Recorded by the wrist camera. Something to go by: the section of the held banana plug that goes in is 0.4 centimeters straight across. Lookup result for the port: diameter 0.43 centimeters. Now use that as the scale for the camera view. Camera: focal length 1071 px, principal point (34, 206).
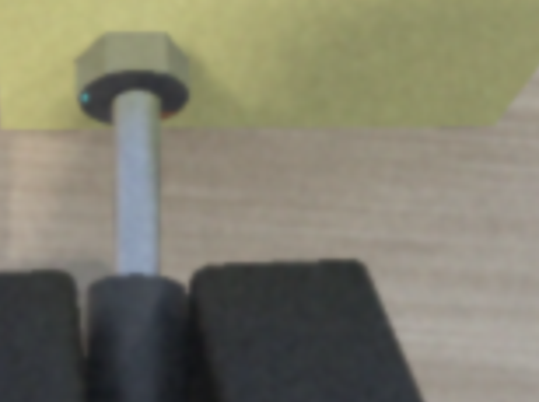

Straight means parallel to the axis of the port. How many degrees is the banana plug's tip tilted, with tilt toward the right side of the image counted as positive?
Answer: 2°
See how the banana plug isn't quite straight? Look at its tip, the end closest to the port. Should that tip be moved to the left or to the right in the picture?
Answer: Left
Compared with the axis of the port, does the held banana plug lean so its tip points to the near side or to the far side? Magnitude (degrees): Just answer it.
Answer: 0 deg
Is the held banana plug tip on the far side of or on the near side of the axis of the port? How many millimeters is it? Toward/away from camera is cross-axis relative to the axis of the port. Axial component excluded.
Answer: 3 mm to the near side
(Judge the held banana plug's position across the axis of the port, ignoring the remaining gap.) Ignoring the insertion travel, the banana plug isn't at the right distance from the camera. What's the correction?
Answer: Move it farther from the camera.
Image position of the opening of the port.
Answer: (133, 99)
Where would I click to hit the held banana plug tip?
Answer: (136, 97)
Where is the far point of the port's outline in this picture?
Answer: (134, 110)
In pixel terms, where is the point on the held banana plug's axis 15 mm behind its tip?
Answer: (136, 257)
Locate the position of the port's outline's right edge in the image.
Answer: (157, 97)
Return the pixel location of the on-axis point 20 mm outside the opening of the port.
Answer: (143, 308)
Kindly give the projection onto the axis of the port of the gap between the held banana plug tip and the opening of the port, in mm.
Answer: 2
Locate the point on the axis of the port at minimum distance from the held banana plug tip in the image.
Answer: (134, 115)
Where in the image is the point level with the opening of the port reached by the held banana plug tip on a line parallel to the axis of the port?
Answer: (135, 80)
